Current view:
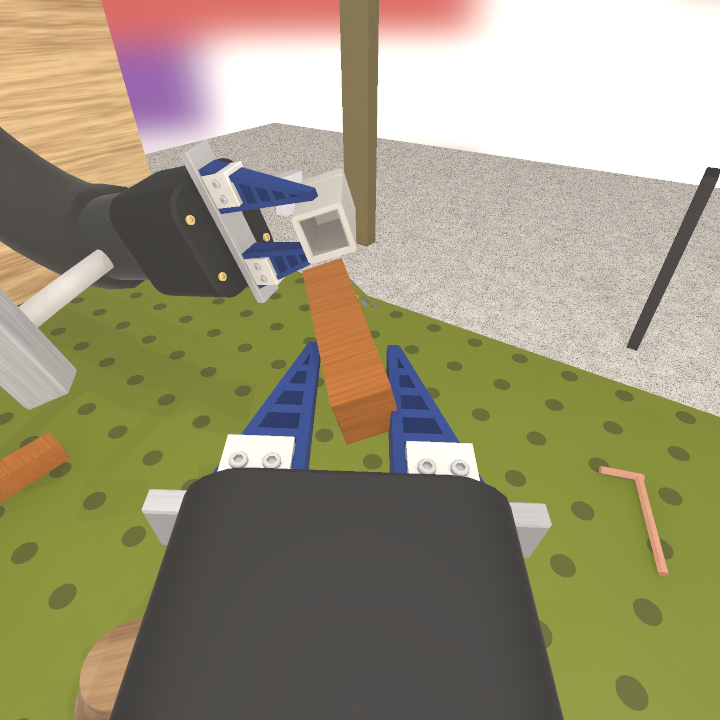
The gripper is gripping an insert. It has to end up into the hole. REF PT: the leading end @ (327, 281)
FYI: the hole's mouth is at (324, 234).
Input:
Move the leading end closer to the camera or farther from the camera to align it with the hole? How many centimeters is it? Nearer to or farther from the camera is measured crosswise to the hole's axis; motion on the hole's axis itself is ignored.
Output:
Closer, 0.72 cm

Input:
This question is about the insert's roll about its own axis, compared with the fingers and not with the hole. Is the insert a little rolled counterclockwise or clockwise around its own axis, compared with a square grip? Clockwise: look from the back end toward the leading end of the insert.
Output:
Counterclockwise

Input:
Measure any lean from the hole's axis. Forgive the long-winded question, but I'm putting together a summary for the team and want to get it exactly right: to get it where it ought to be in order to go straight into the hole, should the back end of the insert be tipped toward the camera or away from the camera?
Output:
Away

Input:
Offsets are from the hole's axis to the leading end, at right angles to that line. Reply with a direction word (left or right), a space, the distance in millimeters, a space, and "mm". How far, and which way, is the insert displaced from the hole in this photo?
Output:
right 3.2 mm

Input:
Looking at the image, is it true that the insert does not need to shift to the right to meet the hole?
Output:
Yes

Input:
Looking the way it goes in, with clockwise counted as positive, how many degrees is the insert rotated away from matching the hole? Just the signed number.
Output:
+3
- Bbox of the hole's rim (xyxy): [299, 210, 349, 257]
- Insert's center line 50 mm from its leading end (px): (348, 350)
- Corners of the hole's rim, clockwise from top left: (299, 222), (336, 210), (349, 246), (313, 257)
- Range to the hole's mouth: 21.5 cm
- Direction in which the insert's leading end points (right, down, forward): [-0.19, -0.61, 0.77]
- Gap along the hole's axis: 2.98 cm
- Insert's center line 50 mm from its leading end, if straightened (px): (321, 356)
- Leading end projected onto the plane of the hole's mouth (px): (330, 250)
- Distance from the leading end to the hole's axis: 0.79 cm
